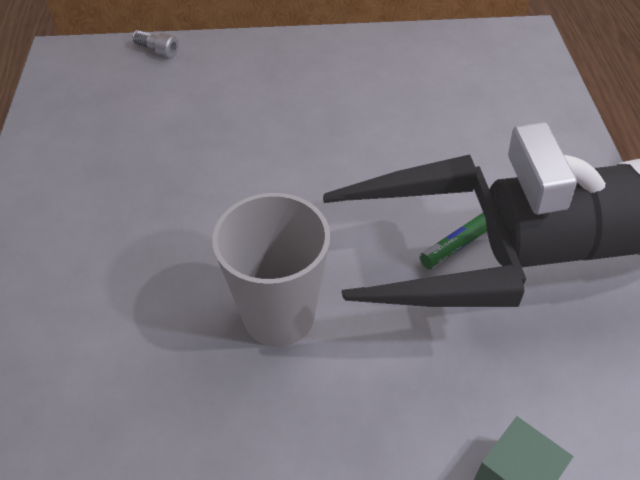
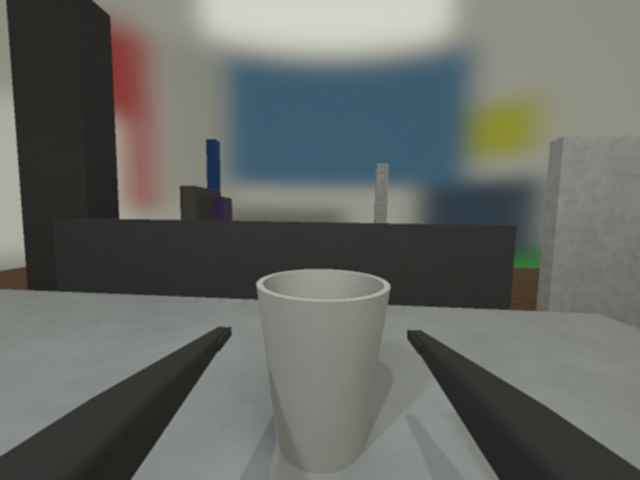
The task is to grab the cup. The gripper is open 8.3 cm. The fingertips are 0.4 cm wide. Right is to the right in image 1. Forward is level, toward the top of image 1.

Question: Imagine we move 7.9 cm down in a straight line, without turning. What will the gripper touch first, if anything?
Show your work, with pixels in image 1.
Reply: Path of the gripper's tip: [332, 244] to [331, 306]
Height above the table: 8.7 cm to 0.8 cm
After 5.4 cm, the body of the gripper hits the table at [549, 284].
Answer: The table
